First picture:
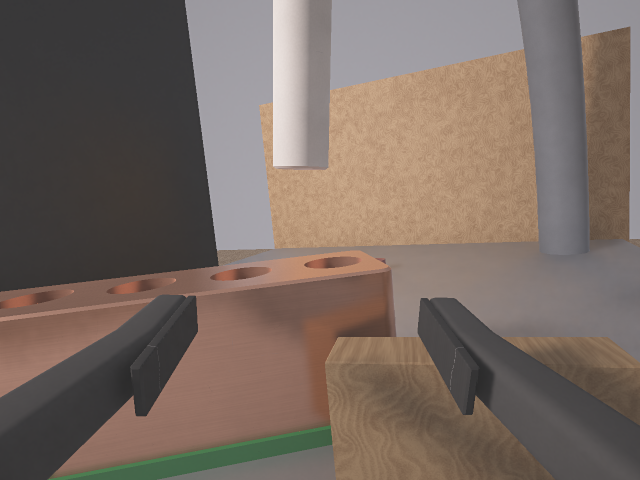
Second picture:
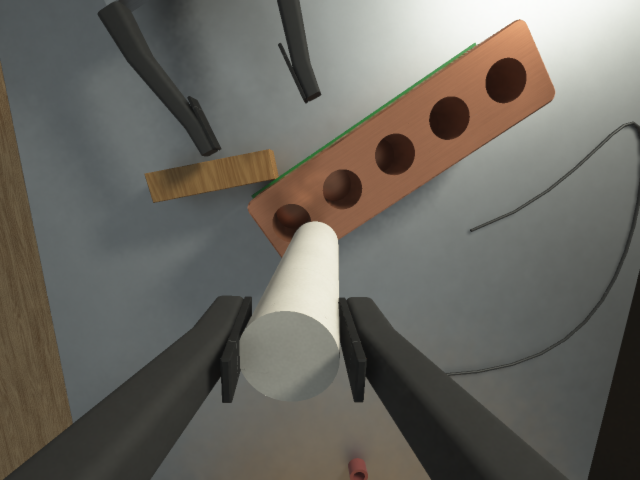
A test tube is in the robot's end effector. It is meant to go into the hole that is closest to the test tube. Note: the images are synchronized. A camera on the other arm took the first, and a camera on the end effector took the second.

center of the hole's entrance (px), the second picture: x=291, y=223
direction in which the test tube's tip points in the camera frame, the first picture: [-0.02, 0.99, 0.15]
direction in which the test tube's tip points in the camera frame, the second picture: [0.07, -0.26, 0.96]
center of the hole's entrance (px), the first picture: x=333, y=262
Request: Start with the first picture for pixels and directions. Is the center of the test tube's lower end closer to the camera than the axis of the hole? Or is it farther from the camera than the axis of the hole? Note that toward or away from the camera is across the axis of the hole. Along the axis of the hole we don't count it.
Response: farther
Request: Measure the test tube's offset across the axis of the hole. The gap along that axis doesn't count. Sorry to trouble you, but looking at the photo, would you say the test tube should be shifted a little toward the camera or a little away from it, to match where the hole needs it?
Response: toward
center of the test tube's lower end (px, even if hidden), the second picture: x=315, y=243
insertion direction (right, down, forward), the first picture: [0.09, 0.99, 0.12]
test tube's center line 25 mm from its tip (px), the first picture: x=301, y=116
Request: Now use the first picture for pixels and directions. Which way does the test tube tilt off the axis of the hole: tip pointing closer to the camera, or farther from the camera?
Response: farther
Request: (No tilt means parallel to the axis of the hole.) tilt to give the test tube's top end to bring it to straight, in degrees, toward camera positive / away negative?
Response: -2°
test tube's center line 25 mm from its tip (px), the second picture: x=312, y=256
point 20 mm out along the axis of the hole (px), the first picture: x=329, y=220
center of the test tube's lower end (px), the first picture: x=300, y=169
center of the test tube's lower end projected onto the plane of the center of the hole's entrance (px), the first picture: x=309, y=260
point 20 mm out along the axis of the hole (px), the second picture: x=291, y=228
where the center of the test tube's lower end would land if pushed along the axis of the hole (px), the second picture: x=312, y=228
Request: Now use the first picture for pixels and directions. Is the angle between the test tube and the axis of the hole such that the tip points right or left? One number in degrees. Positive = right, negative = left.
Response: -6
